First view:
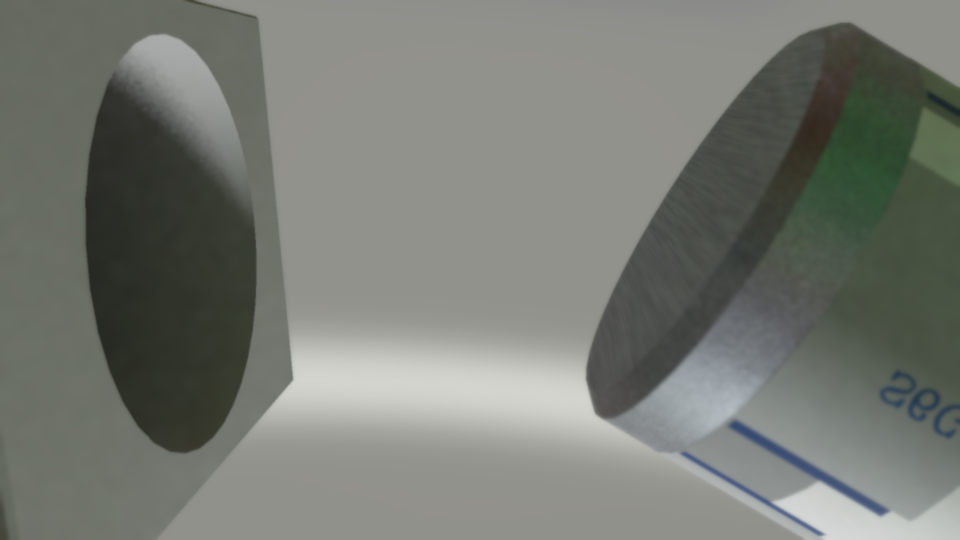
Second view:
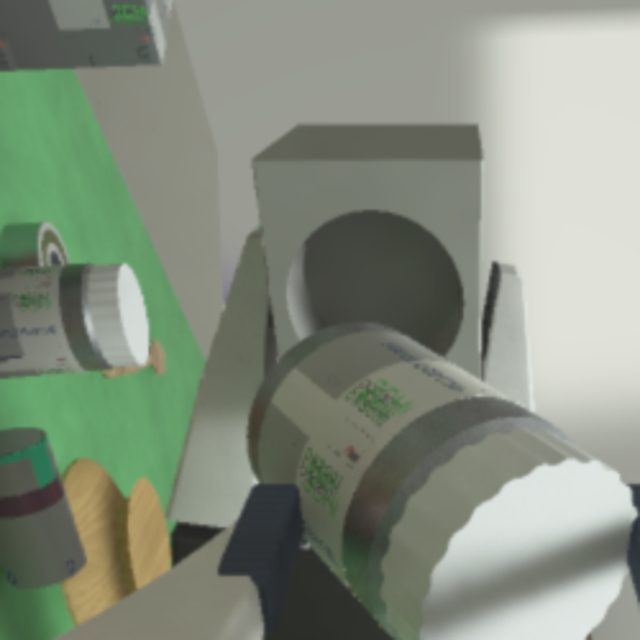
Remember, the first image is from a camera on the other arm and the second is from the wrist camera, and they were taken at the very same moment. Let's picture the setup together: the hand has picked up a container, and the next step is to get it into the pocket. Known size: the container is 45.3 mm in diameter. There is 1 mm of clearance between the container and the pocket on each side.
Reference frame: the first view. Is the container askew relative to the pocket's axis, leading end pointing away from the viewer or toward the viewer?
Toward
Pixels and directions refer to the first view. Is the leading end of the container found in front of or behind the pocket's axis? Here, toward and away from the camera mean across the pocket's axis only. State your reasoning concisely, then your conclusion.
The first view: leading end at (692, 213), pocket at (190, 244)
The second view: leading end at (344, 423), pocket at (375, 303)
Let g be the gap along the axis, d the offset away from the first view's camera, and s the offset downward in the first view
s ≈ -1.1 mm
In the first view it looks 48.6 mm out along the axis: 0.93 g + 0.38 d = 48.6
In the second view it looks 25.9 mm out along the axis: 0.31 g - 0.93 d - 0.17 s = 25.9
Solving: g = 55.9 mm, d = -9.0 mm
Answer: In front
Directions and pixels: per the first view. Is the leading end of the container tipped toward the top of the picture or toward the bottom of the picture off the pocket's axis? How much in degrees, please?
33° up
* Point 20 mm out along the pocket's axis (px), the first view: (360, 237)
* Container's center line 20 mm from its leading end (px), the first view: (860, 313)
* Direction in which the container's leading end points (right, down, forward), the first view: [-0.86, -0.51, -0.03]
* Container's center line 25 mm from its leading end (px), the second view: (402, 471)
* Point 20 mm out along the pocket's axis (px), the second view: (368, 328)
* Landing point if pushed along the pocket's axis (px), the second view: (369, 334)
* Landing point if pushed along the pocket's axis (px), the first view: (156, 236)
